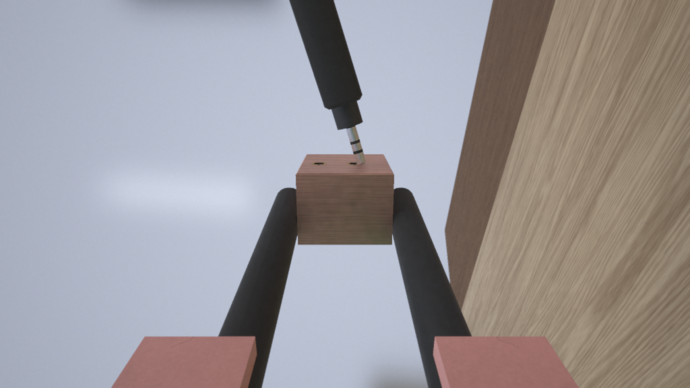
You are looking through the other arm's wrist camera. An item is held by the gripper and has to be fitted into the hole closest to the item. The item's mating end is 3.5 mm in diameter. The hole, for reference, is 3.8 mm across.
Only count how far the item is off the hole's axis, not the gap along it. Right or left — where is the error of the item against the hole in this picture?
Right
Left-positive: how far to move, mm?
2.6 mm
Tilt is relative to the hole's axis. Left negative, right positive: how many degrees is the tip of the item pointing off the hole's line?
17°
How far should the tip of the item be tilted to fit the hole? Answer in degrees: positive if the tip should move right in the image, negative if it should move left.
-17°
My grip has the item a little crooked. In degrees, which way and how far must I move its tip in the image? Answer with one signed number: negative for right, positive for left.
17°
